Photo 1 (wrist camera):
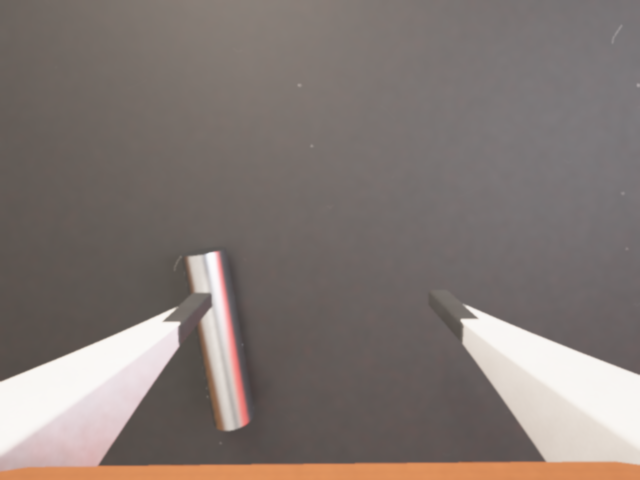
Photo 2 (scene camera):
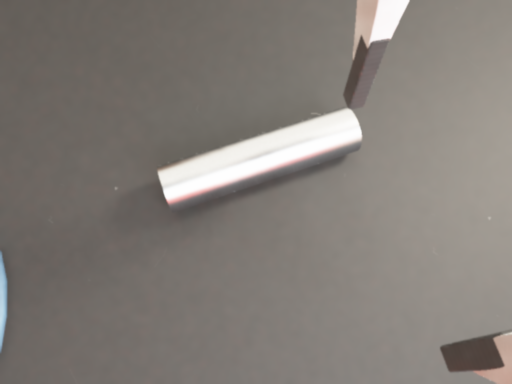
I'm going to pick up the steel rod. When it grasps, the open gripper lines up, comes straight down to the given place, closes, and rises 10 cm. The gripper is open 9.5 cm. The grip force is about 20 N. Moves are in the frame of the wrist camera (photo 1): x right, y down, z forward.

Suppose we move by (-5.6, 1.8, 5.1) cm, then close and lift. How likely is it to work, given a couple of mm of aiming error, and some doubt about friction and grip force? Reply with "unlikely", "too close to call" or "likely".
likely

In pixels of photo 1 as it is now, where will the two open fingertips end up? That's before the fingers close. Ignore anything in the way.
(139, 316) and (304, 314)

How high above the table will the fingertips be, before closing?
1.1 cm
